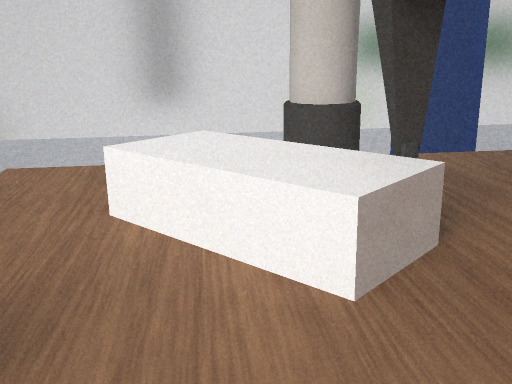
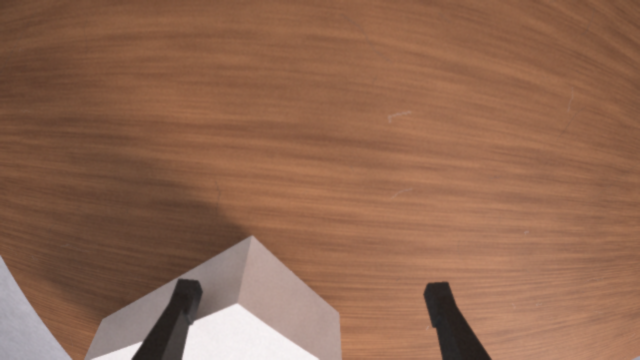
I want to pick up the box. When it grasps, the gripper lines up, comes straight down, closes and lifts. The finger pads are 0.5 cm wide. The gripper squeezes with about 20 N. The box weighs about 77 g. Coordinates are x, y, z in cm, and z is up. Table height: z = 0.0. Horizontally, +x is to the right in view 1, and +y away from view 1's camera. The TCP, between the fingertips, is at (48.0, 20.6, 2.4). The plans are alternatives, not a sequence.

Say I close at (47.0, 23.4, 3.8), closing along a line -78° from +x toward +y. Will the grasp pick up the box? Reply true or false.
false

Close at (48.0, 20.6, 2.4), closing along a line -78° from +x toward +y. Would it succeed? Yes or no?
No

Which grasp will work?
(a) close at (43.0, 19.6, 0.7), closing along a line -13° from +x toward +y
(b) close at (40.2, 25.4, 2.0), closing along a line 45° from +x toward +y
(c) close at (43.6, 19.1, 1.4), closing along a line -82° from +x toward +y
(b)

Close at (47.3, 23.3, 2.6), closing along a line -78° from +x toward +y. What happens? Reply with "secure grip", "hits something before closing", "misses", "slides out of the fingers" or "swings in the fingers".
slides out of the fingers

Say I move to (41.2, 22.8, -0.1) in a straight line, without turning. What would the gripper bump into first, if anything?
The box

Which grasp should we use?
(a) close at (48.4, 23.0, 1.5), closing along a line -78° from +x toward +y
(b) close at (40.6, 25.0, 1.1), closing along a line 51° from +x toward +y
(b)

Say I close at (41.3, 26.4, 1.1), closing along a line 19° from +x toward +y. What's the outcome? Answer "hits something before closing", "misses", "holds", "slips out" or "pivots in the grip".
hits something before closing

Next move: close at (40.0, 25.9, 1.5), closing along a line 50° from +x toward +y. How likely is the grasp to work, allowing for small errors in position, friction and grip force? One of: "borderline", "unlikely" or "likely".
likely
